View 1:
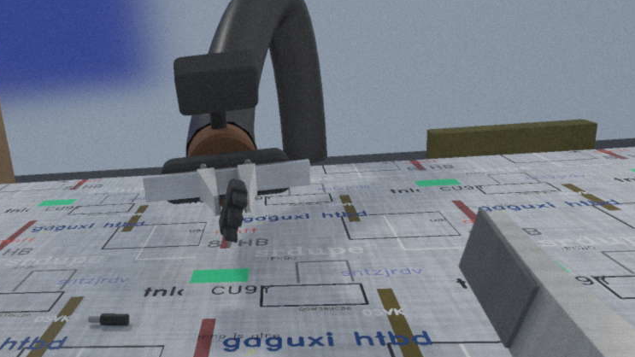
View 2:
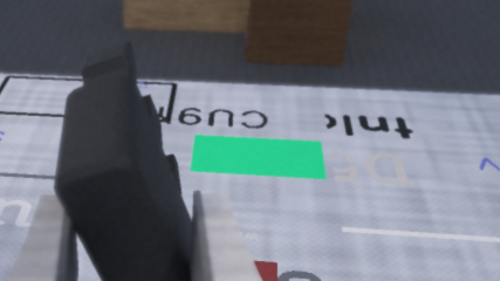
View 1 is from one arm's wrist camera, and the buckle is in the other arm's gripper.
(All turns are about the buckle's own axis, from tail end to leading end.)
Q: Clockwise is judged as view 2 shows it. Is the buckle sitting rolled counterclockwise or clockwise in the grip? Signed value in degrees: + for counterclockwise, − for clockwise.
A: 19
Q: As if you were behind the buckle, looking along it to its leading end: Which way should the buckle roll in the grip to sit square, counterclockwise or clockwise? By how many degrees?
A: clockwise, 19°
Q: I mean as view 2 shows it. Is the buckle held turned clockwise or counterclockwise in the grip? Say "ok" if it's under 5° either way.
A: counterclockwise
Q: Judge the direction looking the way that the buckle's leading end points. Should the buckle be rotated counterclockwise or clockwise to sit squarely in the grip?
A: clockwise
